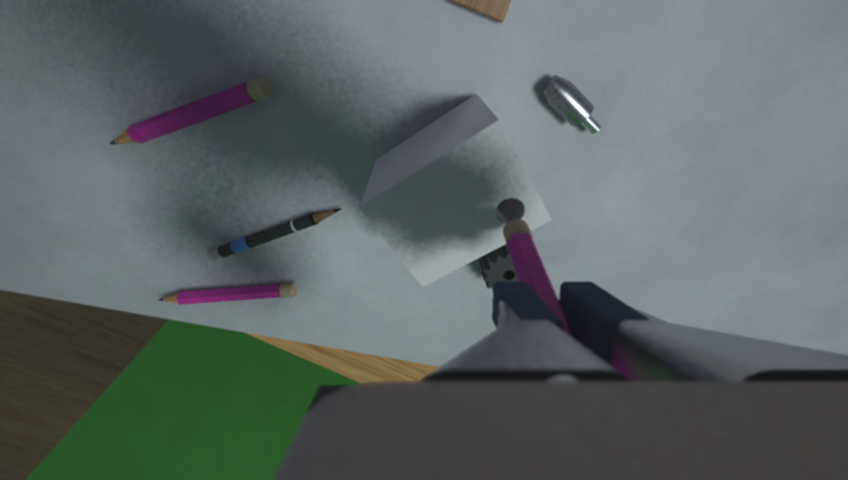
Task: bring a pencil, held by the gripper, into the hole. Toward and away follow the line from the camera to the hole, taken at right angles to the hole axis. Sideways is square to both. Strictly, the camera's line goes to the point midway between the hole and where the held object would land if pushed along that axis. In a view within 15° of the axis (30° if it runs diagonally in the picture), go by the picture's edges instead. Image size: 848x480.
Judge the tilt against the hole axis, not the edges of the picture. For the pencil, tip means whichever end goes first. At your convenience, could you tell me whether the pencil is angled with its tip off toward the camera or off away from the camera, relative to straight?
Toward
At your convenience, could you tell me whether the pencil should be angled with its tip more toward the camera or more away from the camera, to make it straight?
Away
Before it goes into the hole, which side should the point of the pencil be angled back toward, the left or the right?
It should be angled back toward the left.
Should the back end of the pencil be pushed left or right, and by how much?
Right, 3°
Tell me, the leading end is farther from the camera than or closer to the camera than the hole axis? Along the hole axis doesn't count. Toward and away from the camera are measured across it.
farther
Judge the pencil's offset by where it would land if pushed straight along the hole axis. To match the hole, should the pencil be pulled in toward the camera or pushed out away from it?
Pulled in
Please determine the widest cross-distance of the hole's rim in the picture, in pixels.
29
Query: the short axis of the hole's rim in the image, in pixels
25
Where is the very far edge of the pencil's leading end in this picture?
x=518, y=235
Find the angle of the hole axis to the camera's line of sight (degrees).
28
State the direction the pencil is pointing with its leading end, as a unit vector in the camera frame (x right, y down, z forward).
[0.00, -0.57, 0.82]
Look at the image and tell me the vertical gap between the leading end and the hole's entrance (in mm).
9.6
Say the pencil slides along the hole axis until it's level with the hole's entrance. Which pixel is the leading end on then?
x=509, y=216
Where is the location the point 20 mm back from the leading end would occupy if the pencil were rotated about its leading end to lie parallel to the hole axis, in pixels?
x=529, y=259
